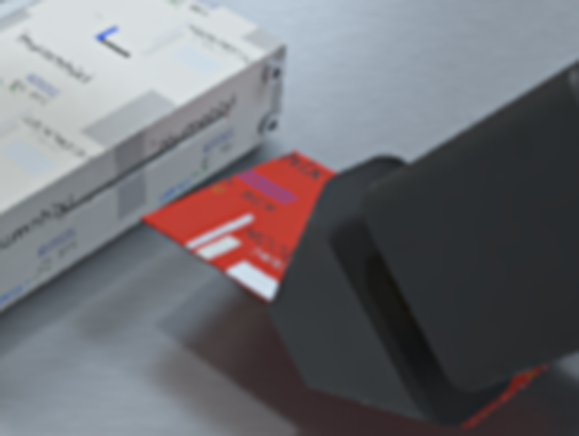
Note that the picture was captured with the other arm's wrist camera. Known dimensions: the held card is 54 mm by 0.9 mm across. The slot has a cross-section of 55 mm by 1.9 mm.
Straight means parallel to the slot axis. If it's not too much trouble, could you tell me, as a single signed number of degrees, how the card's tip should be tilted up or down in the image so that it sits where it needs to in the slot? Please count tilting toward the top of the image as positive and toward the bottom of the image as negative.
+2°
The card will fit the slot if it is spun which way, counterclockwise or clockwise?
counterclockwise
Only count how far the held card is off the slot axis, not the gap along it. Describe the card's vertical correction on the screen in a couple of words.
Move it down
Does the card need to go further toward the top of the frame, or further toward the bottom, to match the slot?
Further toward the bottom
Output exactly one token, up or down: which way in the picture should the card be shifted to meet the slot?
down
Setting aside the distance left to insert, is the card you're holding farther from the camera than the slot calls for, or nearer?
Farther
